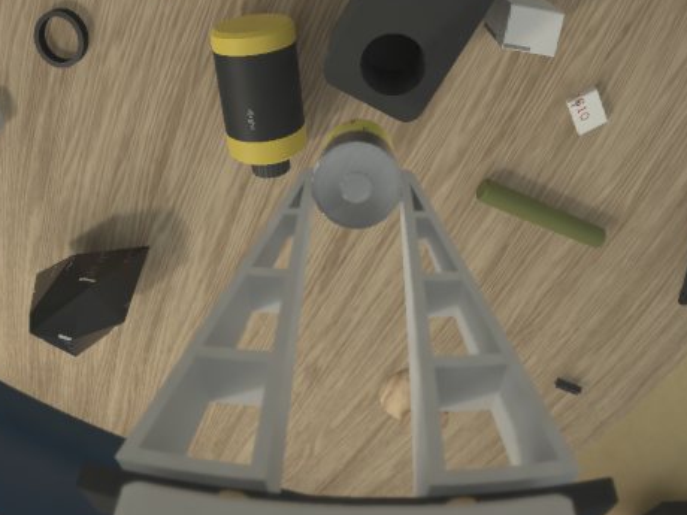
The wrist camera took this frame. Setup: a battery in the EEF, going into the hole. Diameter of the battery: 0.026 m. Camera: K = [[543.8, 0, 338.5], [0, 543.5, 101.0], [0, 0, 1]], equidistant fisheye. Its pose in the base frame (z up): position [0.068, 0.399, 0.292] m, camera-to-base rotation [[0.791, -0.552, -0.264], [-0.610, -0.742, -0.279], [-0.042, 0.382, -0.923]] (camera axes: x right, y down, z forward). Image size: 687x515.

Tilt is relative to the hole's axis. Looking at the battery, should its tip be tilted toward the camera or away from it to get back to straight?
toward

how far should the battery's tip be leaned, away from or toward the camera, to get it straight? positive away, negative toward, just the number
-17°

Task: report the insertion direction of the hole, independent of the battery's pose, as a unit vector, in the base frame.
[0.00, 0.00, -1.00]

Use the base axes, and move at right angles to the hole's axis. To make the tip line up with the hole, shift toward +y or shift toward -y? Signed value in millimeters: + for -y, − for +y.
-12.5

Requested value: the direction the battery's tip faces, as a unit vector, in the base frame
[-0.17, -0.23, -0.96]

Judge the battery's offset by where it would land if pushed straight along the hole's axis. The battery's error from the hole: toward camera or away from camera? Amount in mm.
Away from camera, 24.7 mm.

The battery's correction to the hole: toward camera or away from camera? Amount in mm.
Toward camera, 24.7 mm.
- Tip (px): (359,152)
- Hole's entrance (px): (393,65)
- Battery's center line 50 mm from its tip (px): (356,186)
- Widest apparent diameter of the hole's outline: 66 px
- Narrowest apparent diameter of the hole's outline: 62 px
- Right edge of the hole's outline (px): (426,63)
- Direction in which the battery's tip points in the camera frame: [0.05, -0.10, 0.99]
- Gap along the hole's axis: 26.8 mm
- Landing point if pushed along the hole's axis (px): (359,123)
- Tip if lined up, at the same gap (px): (397,89)
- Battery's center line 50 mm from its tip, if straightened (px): (357,231)
